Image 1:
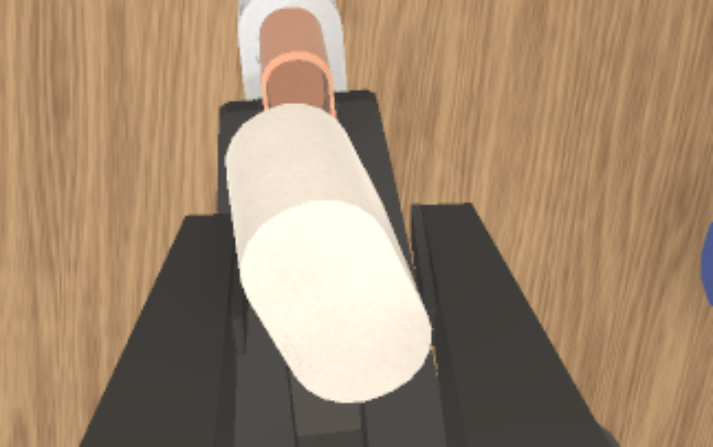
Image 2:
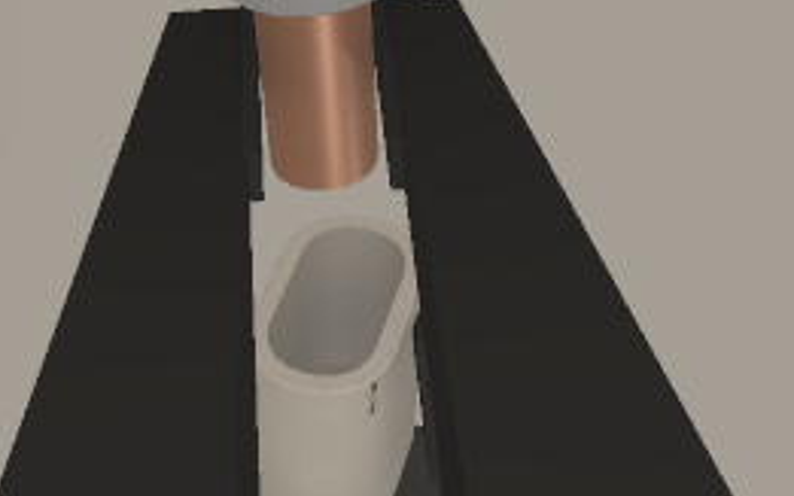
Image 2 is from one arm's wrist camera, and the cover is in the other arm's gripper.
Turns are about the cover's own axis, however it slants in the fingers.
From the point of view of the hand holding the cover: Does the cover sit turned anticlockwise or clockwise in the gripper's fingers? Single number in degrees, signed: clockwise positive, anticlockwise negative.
-23
